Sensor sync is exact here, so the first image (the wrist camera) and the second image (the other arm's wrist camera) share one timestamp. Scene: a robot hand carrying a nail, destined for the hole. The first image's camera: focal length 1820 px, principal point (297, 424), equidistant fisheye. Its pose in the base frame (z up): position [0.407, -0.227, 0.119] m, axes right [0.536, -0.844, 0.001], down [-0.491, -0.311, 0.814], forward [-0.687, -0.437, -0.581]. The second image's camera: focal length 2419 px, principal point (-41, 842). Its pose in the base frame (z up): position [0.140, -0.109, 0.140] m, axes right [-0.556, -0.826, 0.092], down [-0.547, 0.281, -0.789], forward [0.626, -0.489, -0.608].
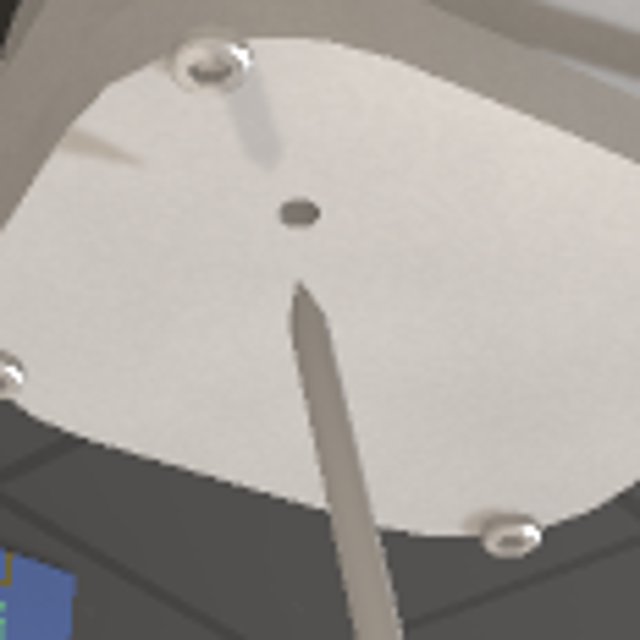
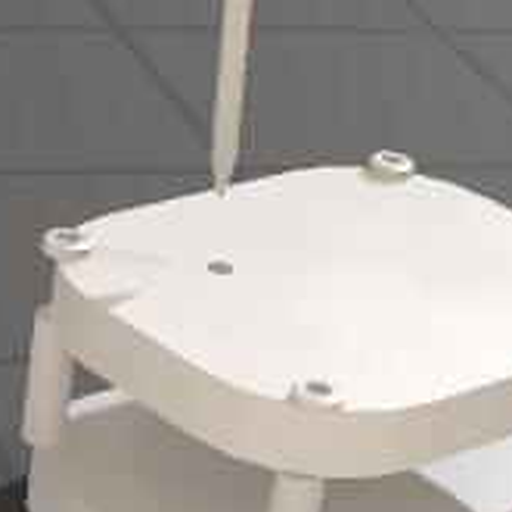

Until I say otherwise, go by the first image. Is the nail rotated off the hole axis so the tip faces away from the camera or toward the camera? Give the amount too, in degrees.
away, 7°
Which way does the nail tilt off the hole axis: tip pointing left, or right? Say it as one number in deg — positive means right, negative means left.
-9
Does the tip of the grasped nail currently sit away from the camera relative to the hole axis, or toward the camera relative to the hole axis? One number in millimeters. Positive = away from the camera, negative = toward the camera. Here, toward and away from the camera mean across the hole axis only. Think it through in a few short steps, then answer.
The first image: tip at (298, 282), hole at (298, 213)
The second image: tip at (219, 198), hole at (219, 268)
Let g be the gap along the axis, d the offset away from the first image's camera, and s the offset to the right in the first image
s ≈ 0.0 mm
In the first image it looks 4.9 mm out along the axis: 0.74 g + 0.67 d = 4.9
In the second image it looks -1.2 mm across the axis (right is positive): 0.97 d + 0.25 s = -1.2
Solving: g = 7.7 mm, d = -1.2 mm
Answer: -1.2
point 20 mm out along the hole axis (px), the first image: (299, 437)
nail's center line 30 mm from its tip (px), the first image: (377, 628)
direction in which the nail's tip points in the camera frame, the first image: [-0.15, -0.73, 0.67]
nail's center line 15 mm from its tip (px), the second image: (233, 52)
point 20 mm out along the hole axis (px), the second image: (249, 88)
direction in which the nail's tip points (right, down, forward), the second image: [-0.04, 0.89, 0.45]
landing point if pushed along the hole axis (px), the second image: (208, 265)
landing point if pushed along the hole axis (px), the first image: (298, 201)
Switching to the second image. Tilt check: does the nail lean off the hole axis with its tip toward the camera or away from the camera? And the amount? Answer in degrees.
toward, 10°
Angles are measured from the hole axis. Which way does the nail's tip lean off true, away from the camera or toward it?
Toward
